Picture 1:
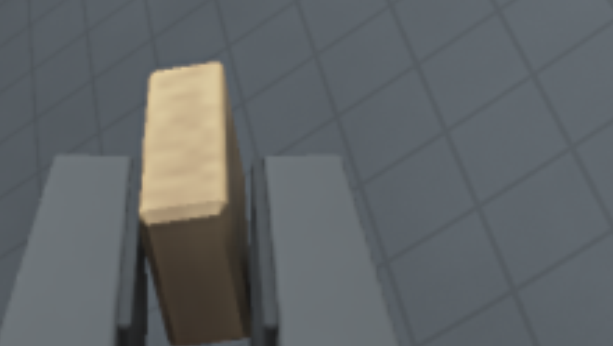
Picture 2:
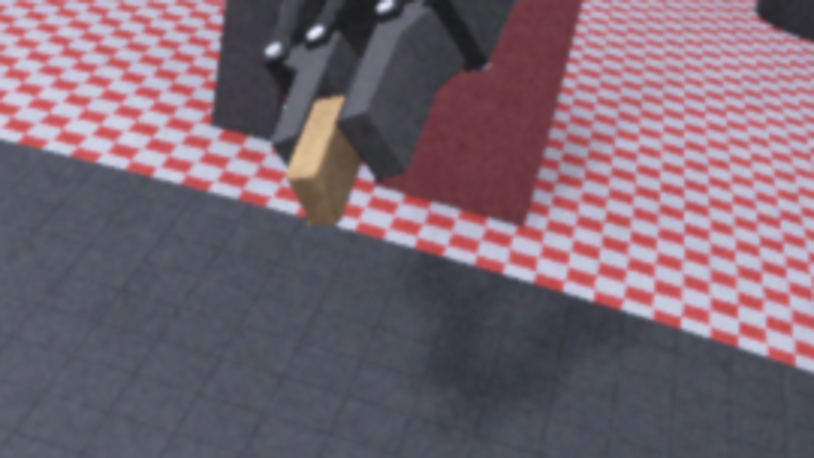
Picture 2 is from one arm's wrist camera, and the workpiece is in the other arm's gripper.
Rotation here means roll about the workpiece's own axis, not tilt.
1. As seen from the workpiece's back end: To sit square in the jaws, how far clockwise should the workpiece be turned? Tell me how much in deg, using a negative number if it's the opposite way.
10

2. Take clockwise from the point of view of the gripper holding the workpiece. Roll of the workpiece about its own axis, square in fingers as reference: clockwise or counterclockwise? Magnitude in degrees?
10 deg counterclockwise

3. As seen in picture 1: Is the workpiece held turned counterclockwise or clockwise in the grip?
counterclockwise

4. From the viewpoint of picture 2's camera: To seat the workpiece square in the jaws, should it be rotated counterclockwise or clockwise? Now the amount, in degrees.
10 deg counterclockwise
